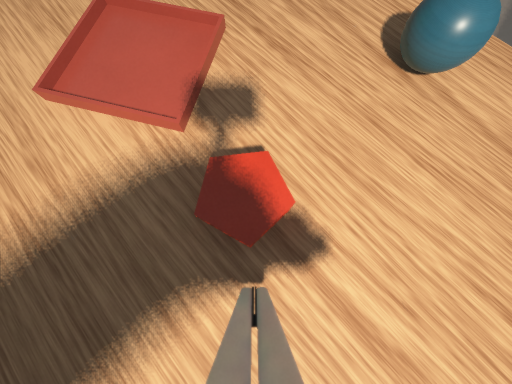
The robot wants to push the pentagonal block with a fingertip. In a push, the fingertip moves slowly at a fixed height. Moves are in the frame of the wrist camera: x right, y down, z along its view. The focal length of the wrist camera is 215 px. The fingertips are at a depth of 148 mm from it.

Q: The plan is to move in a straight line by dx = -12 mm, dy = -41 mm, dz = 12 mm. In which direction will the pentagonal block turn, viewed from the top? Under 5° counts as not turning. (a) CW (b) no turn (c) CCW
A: b

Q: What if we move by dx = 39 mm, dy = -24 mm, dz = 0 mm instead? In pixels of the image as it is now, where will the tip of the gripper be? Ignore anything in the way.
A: (310, 257)
